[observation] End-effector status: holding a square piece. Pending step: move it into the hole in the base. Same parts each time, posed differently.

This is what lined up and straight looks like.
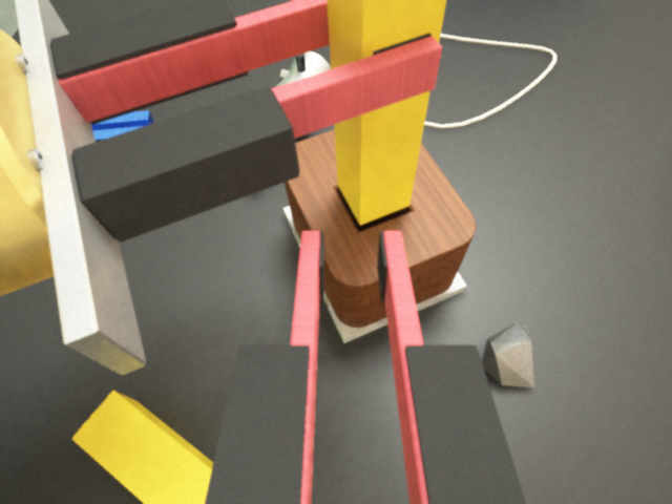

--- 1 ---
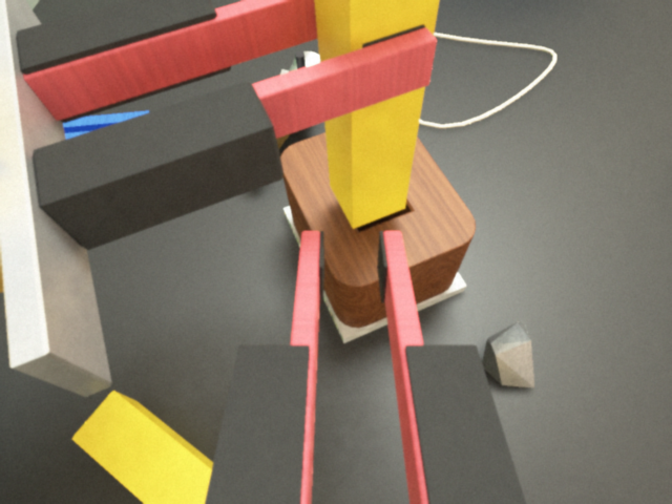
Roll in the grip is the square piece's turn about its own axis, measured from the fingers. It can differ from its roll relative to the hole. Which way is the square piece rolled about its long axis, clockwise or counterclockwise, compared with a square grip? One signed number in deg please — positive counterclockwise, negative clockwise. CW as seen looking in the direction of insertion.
0

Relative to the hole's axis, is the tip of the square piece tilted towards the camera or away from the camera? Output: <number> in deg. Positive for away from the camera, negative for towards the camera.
0

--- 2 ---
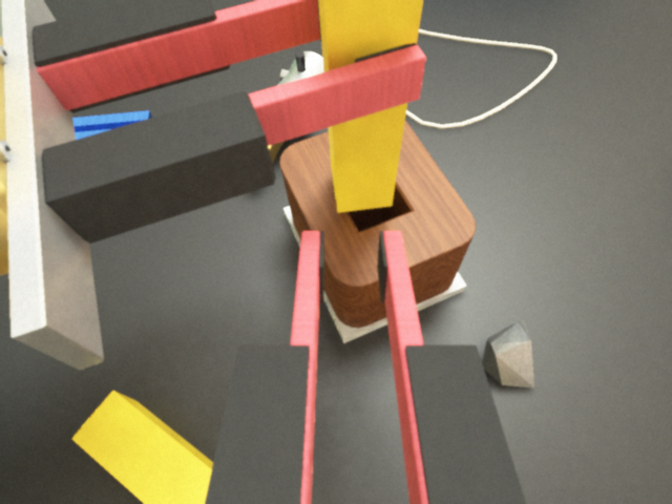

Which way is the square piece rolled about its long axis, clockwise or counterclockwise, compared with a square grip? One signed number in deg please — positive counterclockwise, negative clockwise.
-14

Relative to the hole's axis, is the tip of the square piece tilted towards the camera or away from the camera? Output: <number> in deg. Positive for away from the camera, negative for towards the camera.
5

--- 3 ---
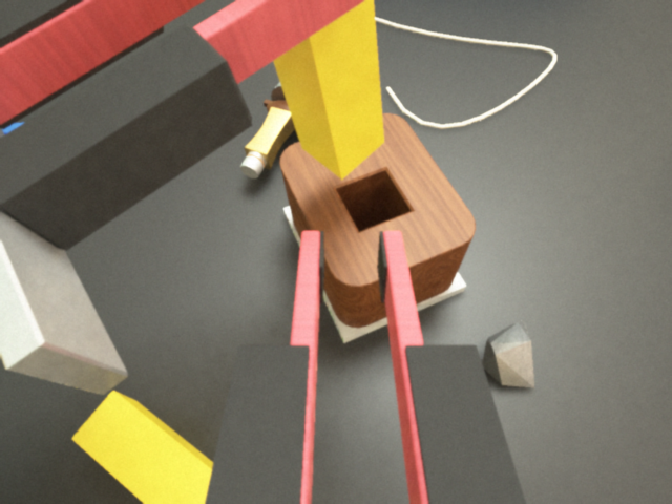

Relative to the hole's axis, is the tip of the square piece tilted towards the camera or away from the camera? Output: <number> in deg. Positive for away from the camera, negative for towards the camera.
3

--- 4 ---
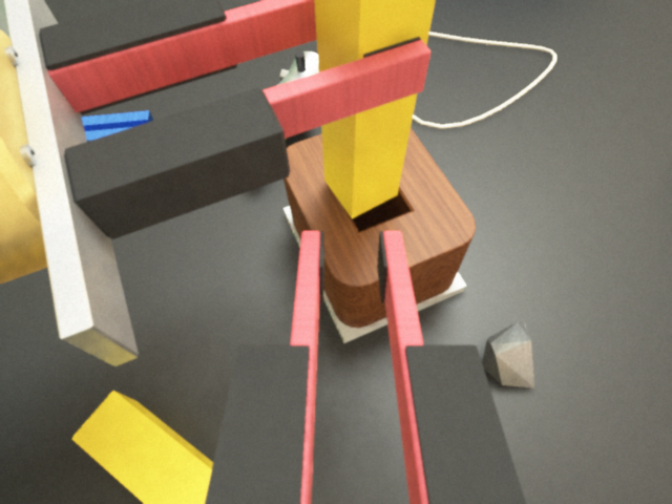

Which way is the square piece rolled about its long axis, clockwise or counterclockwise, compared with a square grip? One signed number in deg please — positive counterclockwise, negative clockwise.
7

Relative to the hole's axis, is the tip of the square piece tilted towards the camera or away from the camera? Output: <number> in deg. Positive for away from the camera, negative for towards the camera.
2

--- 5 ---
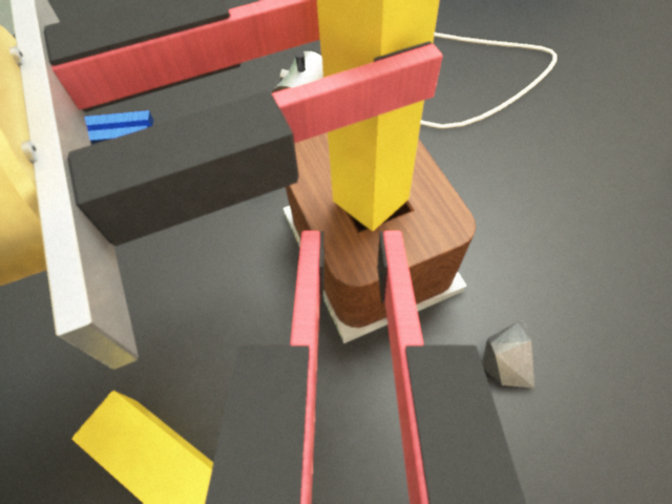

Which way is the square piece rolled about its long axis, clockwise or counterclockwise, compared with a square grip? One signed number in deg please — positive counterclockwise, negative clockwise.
22

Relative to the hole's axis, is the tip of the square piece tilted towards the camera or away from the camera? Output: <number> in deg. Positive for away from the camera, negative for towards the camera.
-2

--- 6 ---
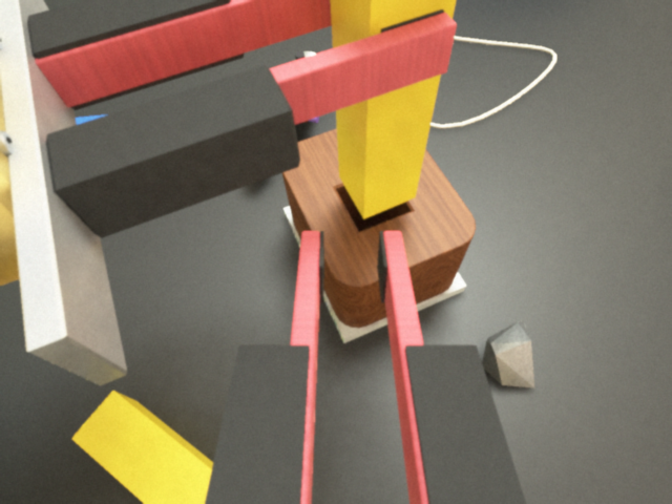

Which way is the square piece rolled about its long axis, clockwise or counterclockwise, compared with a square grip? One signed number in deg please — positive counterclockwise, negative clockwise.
1

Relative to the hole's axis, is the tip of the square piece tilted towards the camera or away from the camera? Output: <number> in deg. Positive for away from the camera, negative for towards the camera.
1

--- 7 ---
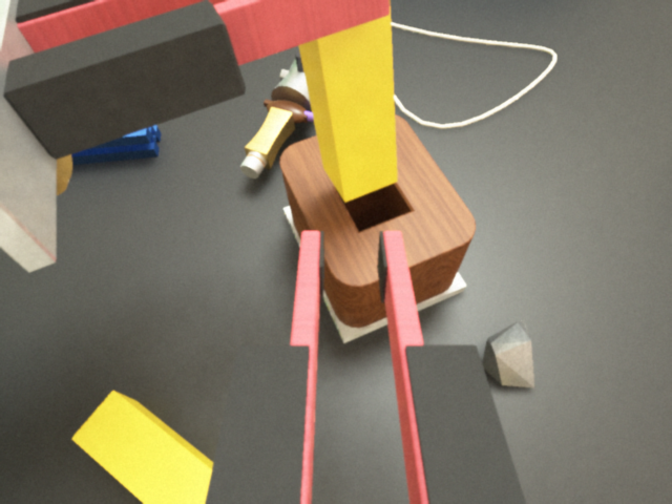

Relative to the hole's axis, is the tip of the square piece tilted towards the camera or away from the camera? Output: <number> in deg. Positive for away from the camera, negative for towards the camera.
-10
